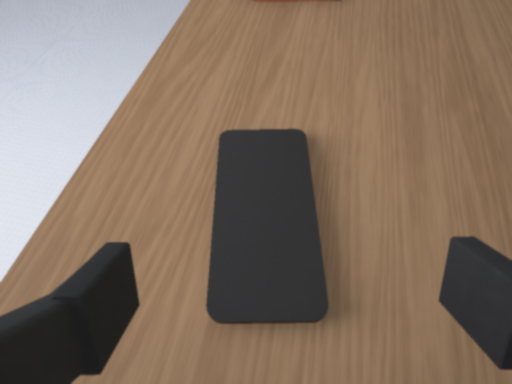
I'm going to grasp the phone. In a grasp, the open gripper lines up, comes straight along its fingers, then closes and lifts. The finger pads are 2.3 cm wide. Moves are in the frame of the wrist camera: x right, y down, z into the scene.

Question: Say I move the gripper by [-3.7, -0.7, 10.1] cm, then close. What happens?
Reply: A finger hits the phone on the way in.
